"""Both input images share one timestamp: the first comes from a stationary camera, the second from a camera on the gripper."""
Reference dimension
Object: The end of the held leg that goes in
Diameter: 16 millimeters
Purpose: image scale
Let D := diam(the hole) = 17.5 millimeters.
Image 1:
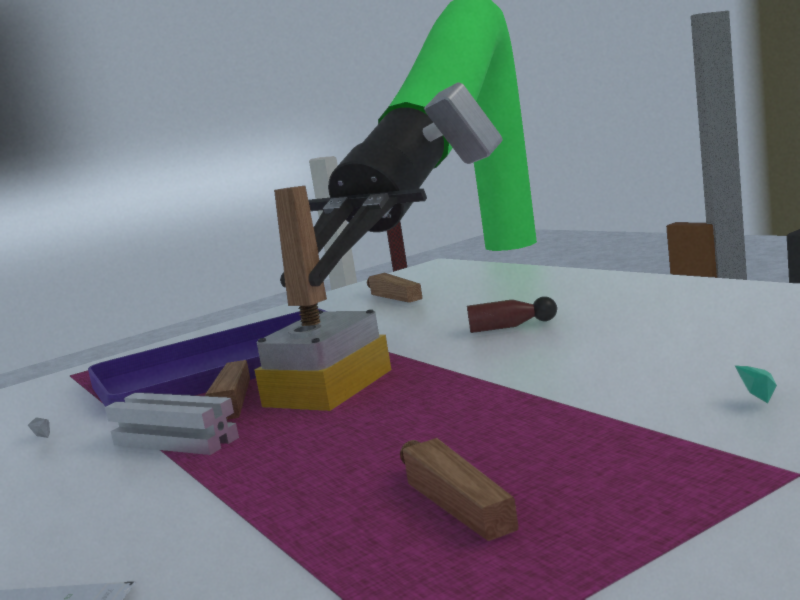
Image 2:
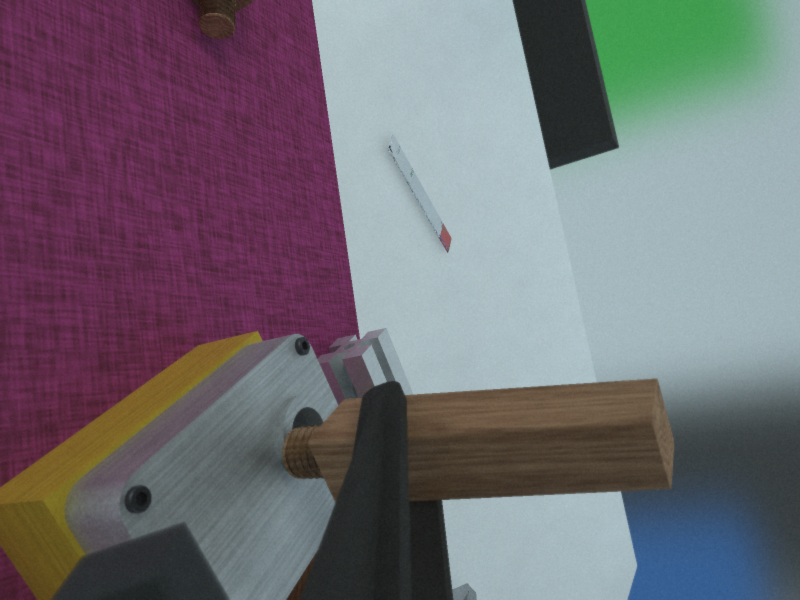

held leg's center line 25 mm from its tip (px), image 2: (364, 449)
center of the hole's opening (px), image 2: (309, 434)
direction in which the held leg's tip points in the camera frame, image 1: [0.13, 0.98, 0.16]
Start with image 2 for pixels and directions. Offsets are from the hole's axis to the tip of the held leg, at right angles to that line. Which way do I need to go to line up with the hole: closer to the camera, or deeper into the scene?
Deeper into the scene.
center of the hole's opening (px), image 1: (304, 328)
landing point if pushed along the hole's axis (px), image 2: (295, 453)
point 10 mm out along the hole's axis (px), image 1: (302, 316)
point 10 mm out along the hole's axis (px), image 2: (334, 430)
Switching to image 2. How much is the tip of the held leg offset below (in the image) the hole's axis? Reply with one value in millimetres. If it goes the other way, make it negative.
5.3
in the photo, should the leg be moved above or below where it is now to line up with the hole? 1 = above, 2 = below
1
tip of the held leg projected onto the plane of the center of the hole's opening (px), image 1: (311, 325)
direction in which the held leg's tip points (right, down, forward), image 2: [-0.84, 0.17, 0.51]
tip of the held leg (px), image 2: (298, 452)
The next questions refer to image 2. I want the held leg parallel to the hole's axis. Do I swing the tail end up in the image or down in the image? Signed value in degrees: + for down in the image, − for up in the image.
-2
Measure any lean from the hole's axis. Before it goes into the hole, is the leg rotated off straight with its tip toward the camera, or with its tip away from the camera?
It's rotated with its tip away from the camera.
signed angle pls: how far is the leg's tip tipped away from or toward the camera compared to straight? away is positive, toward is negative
+2°
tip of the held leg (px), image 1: (310, 323)
